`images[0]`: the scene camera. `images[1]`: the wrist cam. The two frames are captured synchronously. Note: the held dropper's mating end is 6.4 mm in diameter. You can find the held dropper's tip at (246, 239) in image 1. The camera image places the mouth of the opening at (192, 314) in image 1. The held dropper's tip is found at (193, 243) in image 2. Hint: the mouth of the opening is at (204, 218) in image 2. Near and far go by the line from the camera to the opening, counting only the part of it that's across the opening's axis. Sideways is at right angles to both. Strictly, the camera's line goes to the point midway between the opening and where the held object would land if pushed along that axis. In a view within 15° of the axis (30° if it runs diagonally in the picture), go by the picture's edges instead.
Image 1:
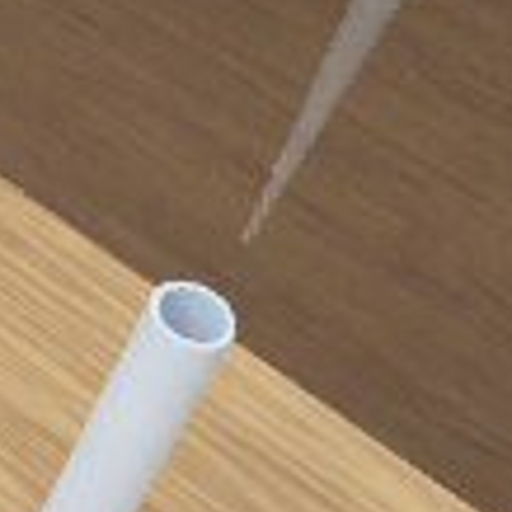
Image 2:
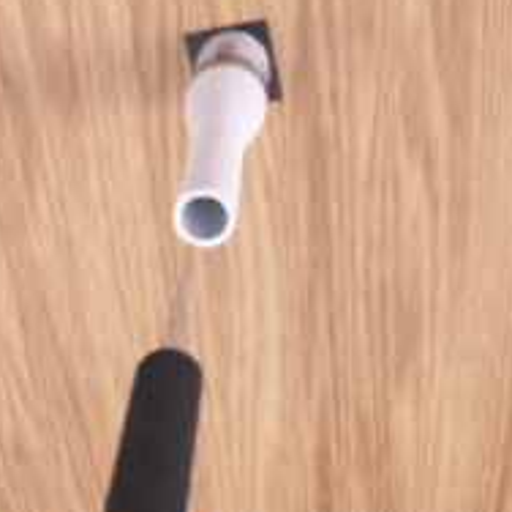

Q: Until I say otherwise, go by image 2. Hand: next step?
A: It's lined up and straight, so slide it straight in.
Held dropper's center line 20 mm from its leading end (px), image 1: (298, 143)
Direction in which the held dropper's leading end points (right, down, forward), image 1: [-0.25, 0.68, 0.69]
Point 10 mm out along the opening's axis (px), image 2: (201, 235)
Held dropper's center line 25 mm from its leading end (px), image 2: (184, 295)
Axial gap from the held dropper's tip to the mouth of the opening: 17.7 mm
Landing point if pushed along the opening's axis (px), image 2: (199, 212)
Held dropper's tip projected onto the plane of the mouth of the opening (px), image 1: (203, 318)
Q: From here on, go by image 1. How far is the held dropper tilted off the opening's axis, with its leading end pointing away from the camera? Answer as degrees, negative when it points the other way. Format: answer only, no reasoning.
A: 0
